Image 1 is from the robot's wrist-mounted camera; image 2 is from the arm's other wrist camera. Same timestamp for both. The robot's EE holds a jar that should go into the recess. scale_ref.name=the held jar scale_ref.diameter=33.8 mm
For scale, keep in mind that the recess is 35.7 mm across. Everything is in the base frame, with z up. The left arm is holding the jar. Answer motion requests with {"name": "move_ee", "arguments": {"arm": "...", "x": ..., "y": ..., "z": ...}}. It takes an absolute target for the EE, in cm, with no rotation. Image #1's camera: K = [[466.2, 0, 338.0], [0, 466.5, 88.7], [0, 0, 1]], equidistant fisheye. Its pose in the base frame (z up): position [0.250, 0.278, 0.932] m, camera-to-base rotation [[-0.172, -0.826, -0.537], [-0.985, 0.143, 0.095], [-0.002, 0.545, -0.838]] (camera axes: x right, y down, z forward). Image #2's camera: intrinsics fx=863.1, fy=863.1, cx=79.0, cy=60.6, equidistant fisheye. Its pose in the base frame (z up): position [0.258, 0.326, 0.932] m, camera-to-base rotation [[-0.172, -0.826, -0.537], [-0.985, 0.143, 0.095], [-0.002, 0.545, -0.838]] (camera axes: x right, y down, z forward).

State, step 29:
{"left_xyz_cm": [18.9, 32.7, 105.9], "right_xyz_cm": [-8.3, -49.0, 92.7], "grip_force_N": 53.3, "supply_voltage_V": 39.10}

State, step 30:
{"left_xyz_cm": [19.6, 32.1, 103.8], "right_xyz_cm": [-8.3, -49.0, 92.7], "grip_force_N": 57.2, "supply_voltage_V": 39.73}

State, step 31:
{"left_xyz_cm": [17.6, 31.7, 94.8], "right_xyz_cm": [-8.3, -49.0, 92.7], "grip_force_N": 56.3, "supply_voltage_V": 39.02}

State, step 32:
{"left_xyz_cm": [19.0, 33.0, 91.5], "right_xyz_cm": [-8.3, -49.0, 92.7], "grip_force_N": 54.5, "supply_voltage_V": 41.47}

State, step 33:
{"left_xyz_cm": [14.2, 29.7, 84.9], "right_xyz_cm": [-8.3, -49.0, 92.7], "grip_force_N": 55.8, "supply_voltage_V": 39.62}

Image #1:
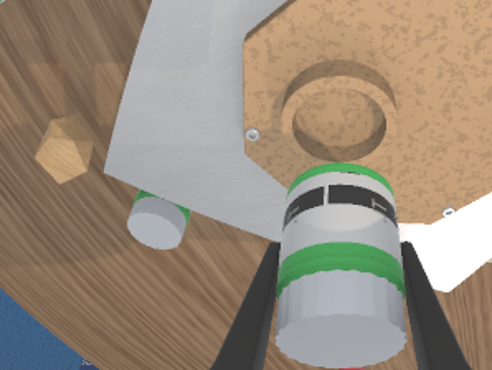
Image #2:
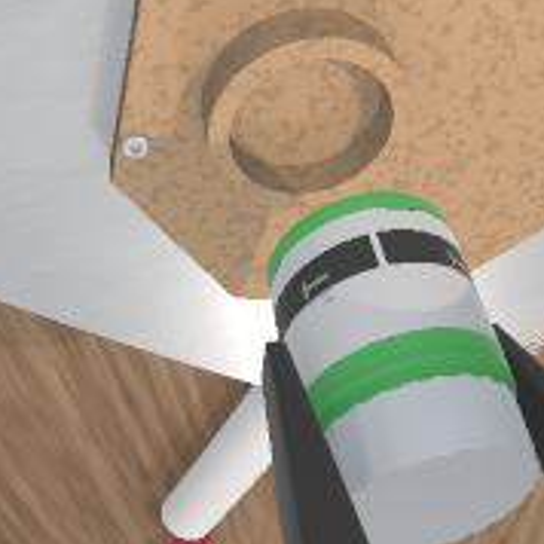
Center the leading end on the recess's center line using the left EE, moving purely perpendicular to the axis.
{"name": "move_ee", "arguments": {"arm": "left", "x": 14.2, "y": 29.7, "z": 84.9}}
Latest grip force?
55.8 N
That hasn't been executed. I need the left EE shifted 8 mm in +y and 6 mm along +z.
{"name": "move_ee", "arguments": {"arm": "left", "x": 14.2, "y": 30.5, "z": 85.5}}
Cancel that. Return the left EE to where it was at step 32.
{"name": "move_ee", "arguments": {"arm": "left", "x": 19.0, "y": 33.0, "z": 91.5}}
